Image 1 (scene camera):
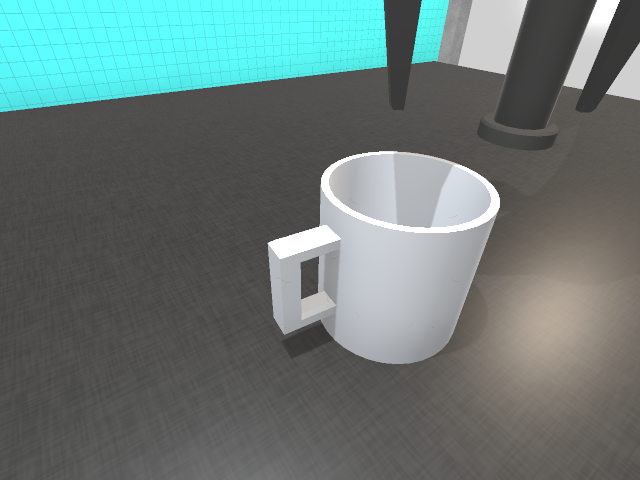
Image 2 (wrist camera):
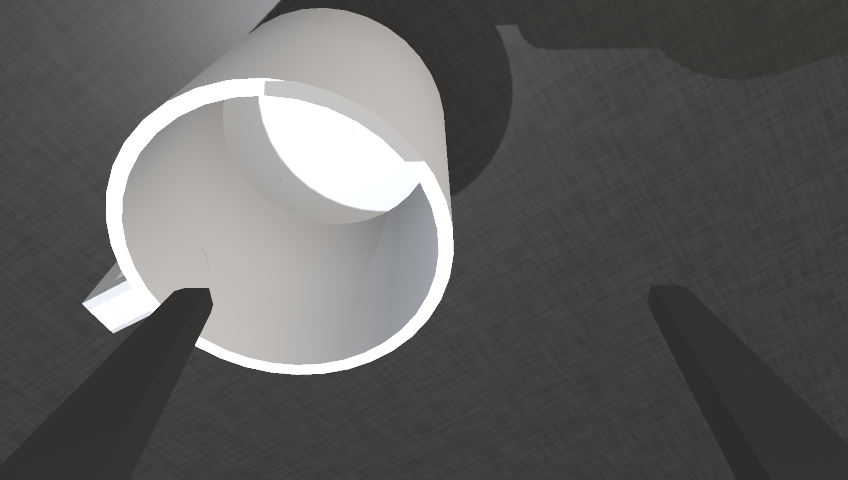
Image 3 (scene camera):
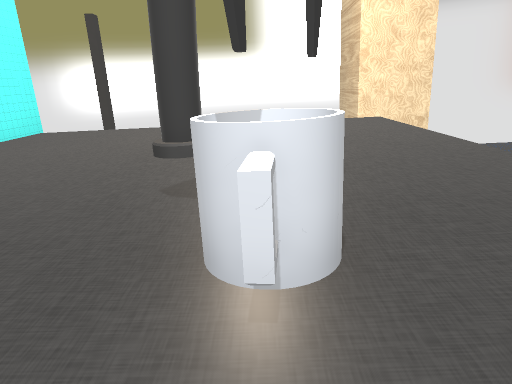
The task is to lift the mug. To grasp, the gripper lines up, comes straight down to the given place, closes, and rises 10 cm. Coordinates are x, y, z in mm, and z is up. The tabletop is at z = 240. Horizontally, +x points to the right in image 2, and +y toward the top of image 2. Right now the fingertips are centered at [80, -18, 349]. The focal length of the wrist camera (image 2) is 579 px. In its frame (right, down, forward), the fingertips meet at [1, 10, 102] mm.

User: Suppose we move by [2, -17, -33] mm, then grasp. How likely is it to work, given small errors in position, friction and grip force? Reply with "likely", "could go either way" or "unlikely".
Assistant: could go either way

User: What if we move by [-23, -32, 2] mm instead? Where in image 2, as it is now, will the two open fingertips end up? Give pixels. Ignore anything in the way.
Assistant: [122, 429] and [504, 427]

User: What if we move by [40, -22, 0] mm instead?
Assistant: [435, 385] and [831, 383]

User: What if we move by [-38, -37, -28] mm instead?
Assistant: [122, 345] and [428, 343]
